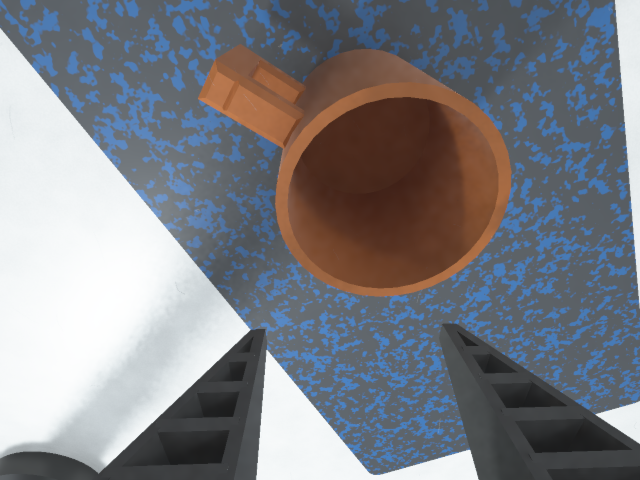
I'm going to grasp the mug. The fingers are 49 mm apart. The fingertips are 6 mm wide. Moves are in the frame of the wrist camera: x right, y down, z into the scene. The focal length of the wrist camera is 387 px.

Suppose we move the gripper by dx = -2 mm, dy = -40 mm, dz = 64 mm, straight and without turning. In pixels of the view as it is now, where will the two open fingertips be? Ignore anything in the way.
(282, 211) and (391, 209)

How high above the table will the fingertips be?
26 mm

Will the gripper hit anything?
Yes

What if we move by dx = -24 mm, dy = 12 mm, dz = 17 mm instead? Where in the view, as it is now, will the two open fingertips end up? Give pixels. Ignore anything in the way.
(200, 360) and (350, 356)

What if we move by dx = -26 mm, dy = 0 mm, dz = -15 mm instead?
(150, 352) and (353, 346)

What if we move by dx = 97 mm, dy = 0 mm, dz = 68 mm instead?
(500, 299) and (607, 296)
